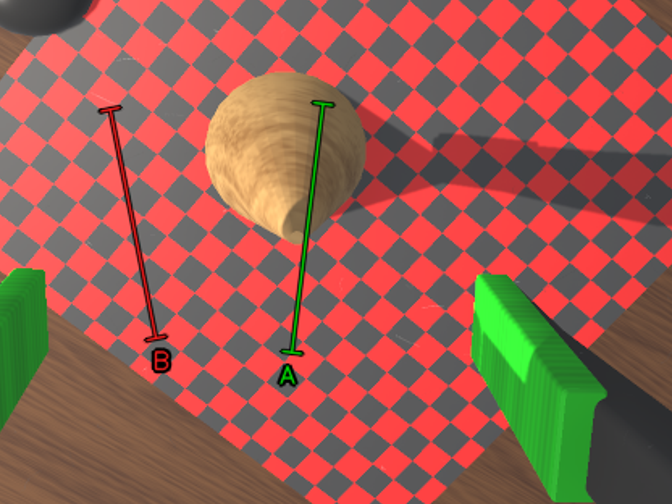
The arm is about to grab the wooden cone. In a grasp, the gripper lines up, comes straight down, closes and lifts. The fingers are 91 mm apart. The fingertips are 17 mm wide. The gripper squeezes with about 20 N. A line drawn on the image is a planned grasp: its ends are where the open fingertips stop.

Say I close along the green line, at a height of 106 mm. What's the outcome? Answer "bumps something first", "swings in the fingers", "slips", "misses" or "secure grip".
secure grip
